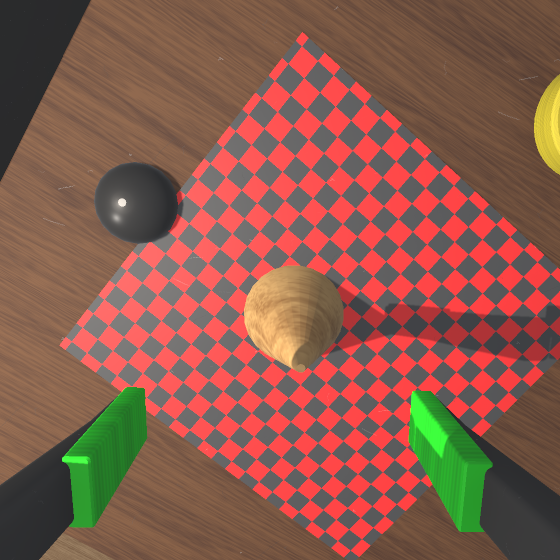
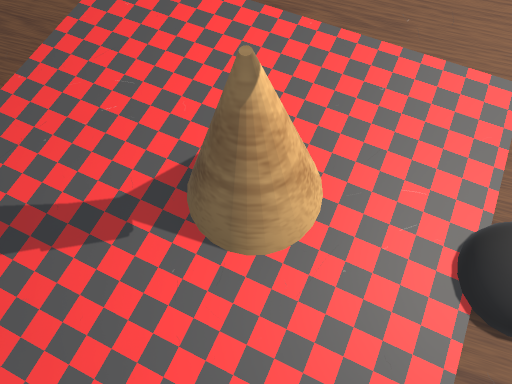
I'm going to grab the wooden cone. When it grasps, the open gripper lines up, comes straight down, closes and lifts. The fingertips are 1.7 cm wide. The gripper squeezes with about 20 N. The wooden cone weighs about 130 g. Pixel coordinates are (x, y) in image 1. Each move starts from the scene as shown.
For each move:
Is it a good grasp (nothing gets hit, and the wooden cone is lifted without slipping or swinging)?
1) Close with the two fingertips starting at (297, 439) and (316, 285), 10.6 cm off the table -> Yes.
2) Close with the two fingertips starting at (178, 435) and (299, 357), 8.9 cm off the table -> No.
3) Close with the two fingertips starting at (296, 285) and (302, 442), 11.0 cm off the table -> Yes.
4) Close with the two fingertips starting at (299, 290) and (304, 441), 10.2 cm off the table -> Yes.
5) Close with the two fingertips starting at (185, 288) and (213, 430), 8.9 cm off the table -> No.
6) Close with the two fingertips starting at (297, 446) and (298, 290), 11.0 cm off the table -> Yes.
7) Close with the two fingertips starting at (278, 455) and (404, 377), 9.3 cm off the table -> No.
